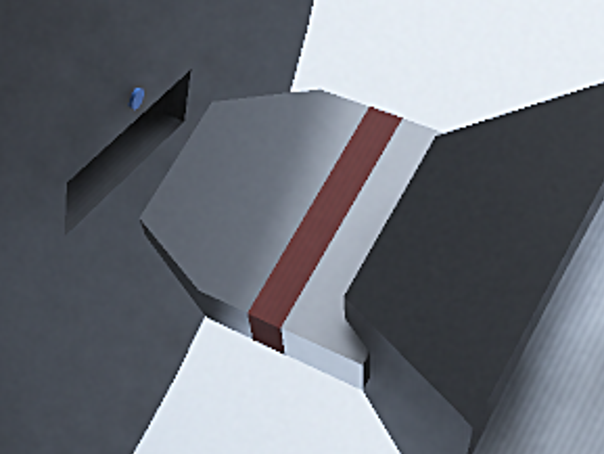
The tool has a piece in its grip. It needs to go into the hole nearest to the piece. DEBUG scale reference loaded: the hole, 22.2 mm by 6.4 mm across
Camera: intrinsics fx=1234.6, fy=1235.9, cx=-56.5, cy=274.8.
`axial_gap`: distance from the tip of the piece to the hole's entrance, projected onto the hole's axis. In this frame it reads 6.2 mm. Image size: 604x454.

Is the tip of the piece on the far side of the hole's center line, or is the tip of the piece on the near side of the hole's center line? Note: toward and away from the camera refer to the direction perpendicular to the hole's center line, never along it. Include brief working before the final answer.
Tip at (178, 169), hole at (129, 149)
Gap along the axis ≈ 6.2 mm
Pushed straight in, it lands at (120, 145)
Its miss has a component of 10.5 px to the near side
Scale that way ≈ 4.07 px/mm
Offset = 10.5 / 4.07 = 2.6 mm
=> near side
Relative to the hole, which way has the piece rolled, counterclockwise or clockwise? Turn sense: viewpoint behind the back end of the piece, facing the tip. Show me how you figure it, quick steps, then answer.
Across its tip, its midline runs from (142, 227) to (214, 112)
Matched to the hole, that would run from (141, 206) to (213, 134)
So it's rolled about 26° counterclockwise
=> counterclockwise
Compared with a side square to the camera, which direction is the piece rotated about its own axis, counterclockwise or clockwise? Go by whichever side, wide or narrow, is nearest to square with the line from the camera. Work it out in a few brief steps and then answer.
Across its tip, its midline runs from (142, 227) to (214, 112)
Square to the camera, that would run from (150, 235) to (207, 101)
So it's rolled about 24° clockwise
=> clockwise
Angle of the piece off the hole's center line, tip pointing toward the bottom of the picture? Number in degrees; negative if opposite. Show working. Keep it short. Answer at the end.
Tip at (178, 169)
30 mm back along its center line: (506, 302)
If it were straight, that would be at (506, 302)
The difference has a component of 0.0 px toward the bottom of the picture
At about 12.6 px/mm, that's 0.0 / 12.6 = 0.0 mm
Its back end leans asin(0.0 / 30) = 0° that way
=> 0
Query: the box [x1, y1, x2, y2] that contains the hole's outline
[64, 69, 191, 236]
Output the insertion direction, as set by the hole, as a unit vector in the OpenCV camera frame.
[-0.79, -0.40, 0.47]
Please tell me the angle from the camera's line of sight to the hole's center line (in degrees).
68 degrees
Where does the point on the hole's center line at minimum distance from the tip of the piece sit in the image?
(187, 173)
